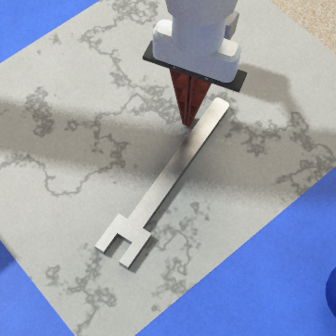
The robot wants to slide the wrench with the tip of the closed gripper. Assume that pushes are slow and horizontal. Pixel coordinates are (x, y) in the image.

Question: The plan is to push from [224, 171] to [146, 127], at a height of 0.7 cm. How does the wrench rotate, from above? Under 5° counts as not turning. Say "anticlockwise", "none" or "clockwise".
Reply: anticlockwise
